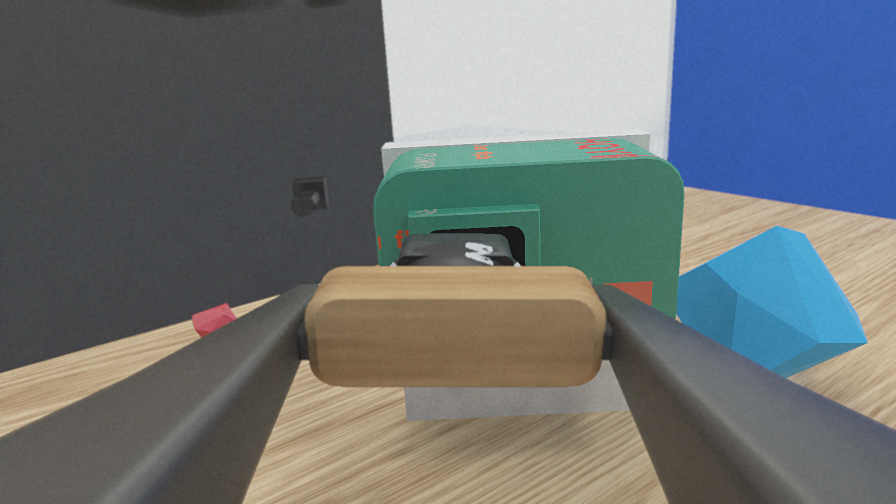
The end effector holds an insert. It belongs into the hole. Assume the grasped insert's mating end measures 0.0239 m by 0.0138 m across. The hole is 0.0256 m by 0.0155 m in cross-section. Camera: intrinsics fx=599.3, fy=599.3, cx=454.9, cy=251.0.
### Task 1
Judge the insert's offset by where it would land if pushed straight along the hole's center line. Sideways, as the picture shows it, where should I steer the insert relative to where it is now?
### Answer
Further right
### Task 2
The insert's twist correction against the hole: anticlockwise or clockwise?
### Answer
The twist correction is anticlockwise.
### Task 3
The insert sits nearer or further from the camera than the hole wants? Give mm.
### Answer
Nearer, 5.2 mm.
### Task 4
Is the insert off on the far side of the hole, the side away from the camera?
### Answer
No
